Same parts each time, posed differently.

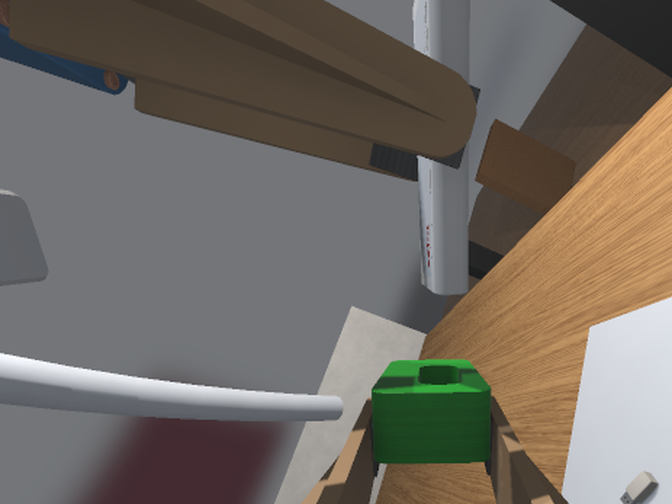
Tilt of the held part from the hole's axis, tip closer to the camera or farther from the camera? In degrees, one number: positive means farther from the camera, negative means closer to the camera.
+11
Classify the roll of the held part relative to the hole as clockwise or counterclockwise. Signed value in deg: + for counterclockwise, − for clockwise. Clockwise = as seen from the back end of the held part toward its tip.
+9
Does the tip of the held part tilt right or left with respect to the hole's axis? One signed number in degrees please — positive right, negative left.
0
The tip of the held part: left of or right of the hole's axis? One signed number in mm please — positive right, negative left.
+1.3
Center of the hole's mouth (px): (439, 373)
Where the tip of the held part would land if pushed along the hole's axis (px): (443, 373)

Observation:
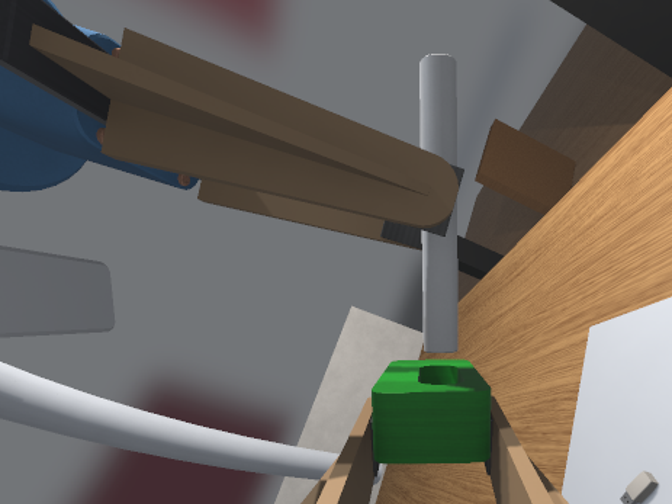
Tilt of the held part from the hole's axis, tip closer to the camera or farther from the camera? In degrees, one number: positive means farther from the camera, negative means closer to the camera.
0
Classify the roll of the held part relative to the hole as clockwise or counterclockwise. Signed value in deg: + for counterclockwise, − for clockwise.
0
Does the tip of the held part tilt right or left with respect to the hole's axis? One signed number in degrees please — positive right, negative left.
0
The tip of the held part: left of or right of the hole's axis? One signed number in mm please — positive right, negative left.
0.0
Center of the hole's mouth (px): (439, 373)
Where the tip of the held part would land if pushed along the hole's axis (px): (439, 373)

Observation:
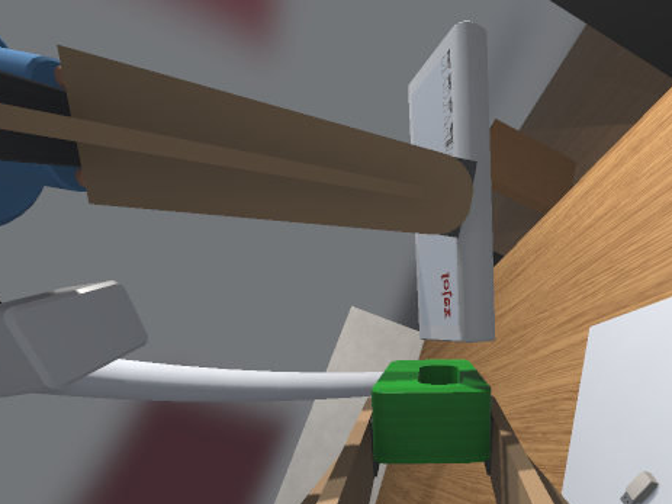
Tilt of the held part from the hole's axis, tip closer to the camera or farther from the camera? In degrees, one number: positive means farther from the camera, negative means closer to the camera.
-1
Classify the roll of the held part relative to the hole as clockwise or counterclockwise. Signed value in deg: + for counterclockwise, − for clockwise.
+30
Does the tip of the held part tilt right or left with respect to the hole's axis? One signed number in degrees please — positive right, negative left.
+2
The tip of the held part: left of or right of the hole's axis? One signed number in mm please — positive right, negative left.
+5.3
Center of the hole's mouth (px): (439, 373)
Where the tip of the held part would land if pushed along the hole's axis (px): (454, 378)

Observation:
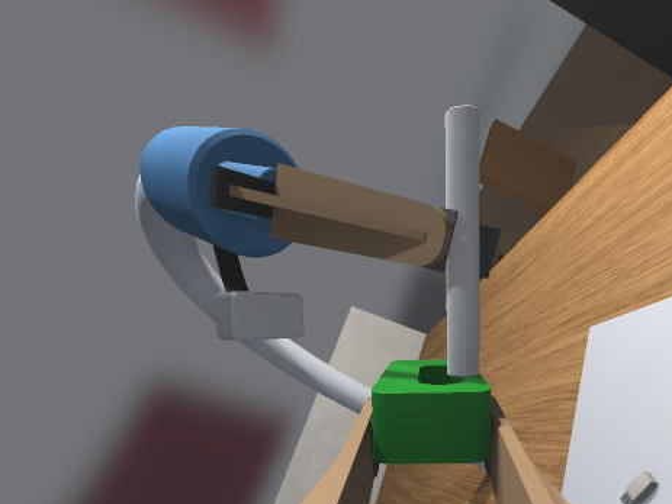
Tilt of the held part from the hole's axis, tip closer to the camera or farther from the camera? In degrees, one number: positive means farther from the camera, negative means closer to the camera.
0
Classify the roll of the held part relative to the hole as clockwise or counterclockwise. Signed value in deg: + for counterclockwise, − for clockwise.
-9
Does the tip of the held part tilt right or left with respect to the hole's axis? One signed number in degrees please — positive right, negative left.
0
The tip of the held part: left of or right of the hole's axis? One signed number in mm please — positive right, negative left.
+9.6
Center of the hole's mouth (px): (439, 373)
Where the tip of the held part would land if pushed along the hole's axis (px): (464, 369)

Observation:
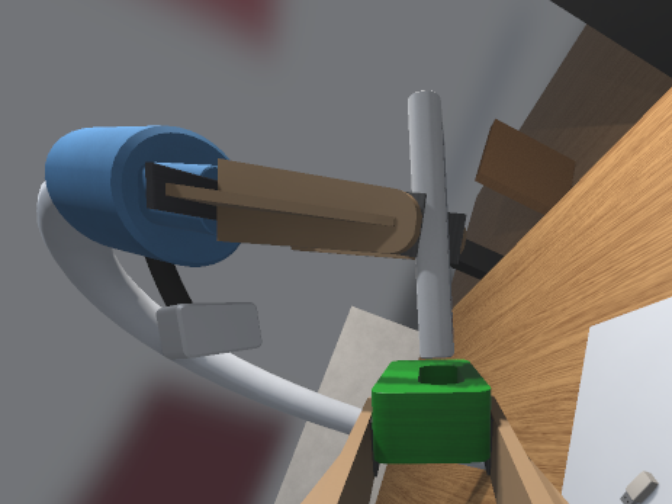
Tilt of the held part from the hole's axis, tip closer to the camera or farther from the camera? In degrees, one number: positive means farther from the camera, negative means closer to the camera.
-5
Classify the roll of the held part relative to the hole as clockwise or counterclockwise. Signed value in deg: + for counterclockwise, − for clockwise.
-5
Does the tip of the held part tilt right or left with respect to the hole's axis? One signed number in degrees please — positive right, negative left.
+2
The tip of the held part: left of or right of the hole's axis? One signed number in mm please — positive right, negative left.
-0.3
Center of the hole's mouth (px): (439, 373)
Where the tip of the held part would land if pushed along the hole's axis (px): (438, 371)

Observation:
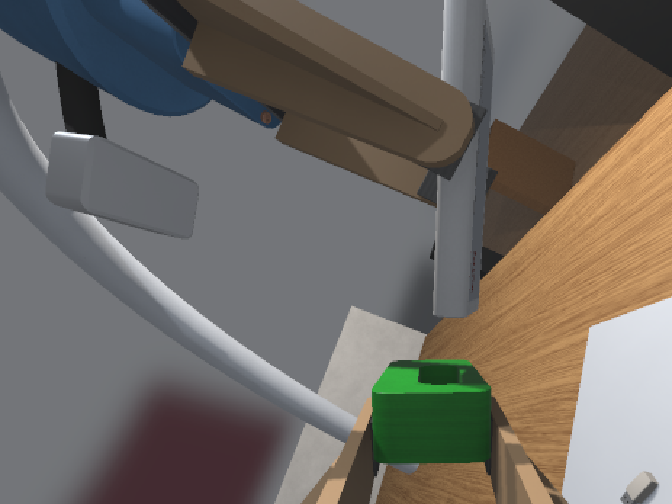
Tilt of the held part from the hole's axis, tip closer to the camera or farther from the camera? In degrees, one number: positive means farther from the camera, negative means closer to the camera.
+6
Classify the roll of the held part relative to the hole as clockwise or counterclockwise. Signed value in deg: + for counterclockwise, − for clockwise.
-16
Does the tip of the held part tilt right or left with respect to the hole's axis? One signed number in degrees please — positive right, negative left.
-3
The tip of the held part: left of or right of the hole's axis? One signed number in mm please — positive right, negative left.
+6.8
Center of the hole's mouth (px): (439, 373)
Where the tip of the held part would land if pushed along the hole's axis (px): (457, 373)
